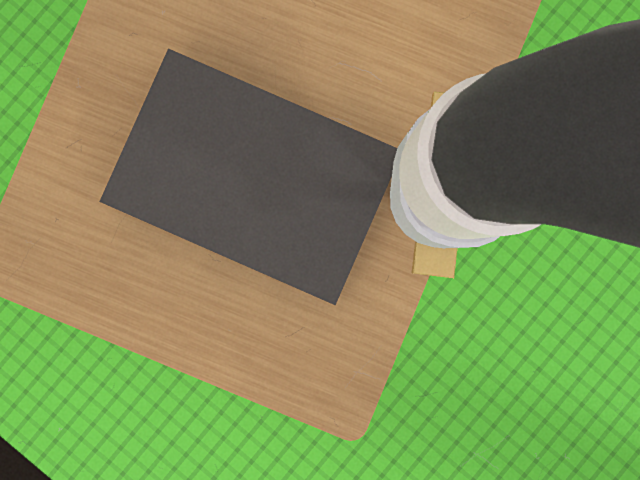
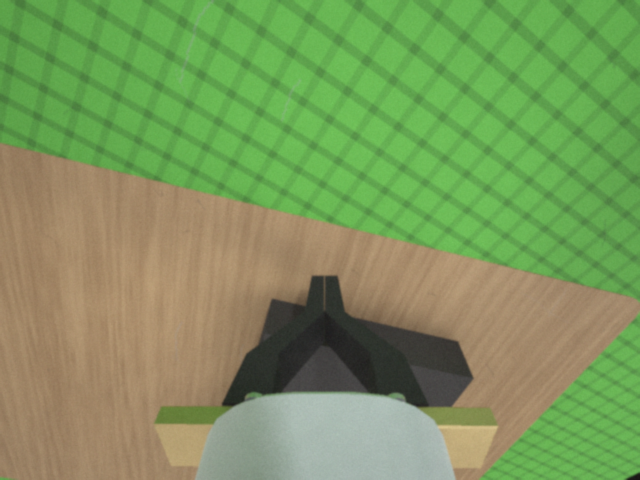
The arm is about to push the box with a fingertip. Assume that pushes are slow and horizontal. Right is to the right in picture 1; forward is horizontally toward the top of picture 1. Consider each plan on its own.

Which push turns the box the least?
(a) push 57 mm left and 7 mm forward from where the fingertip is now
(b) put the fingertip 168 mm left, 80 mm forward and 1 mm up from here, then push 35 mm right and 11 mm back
(a)
